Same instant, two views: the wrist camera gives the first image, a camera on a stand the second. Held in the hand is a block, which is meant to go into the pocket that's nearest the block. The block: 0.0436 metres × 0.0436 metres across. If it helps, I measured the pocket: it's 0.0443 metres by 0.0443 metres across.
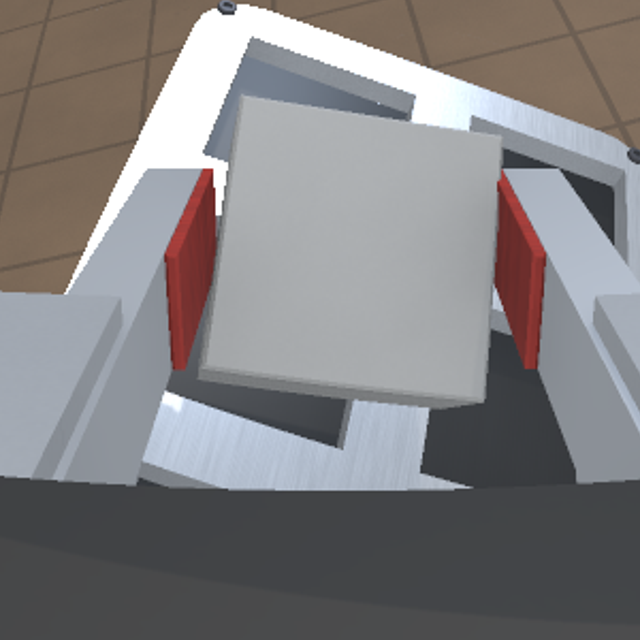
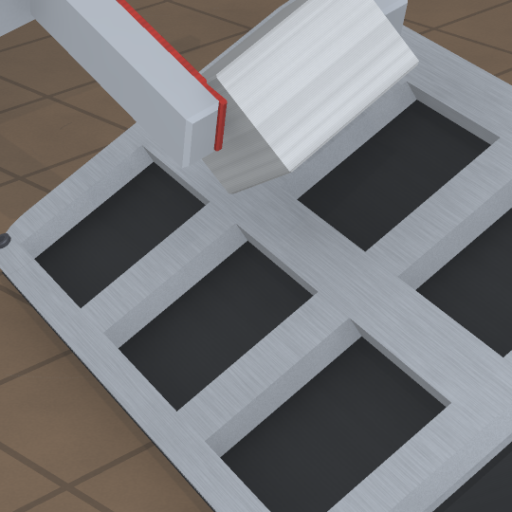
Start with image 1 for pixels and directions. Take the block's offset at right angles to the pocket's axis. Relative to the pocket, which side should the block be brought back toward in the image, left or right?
Left

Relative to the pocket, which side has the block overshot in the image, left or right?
Right

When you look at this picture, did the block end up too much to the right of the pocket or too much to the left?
right

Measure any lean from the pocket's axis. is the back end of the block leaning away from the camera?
no

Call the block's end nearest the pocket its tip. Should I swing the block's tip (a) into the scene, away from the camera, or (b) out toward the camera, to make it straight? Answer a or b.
b

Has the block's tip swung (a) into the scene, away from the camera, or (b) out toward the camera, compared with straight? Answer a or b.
a

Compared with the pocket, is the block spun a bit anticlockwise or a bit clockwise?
anticlockwise
